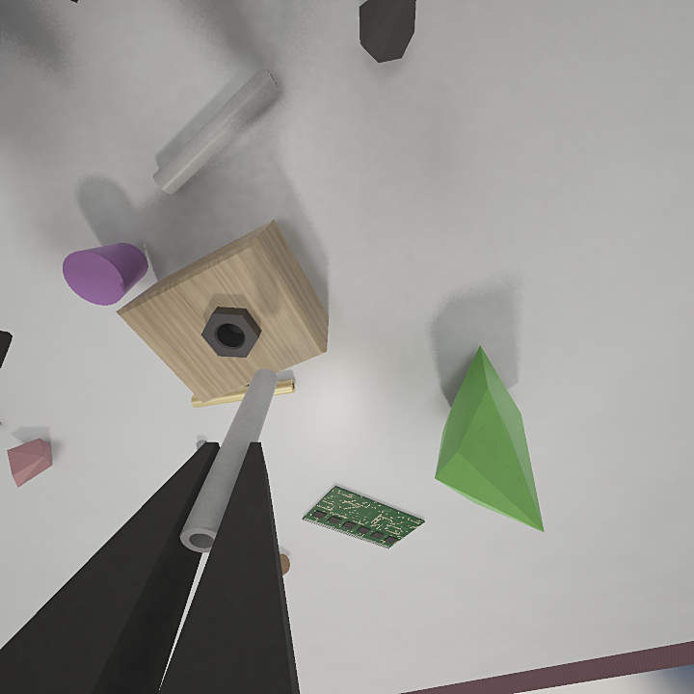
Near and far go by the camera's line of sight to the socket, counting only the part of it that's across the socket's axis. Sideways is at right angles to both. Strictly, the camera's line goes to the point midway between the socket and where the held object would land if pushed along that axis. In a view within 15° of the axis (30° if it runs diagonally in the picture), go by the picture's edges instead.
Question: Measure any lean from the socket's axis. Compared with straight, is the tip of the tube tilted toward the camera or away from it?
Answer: The tip is tilted 3° away from the camera.
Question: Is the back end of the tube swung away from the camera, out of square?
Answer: No
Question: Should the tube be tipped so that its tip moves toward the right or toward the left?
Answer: Its tip should move toward the left.
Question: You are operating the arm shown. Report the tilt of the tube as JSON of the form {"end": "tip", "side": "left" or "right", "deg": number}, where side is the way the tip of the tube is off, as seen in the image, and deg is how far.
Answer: {"end": "tip", "side": "right", "deg": 3}
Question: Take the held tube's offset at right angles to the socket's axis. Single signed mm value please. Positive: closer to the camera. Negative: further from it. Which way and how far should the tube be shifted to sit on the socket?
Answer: 1.1
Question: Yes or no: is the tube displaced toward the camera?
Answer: No
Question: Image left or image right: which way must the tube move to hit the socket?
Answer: Image left
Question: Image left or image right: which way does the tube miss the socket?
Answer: Image right
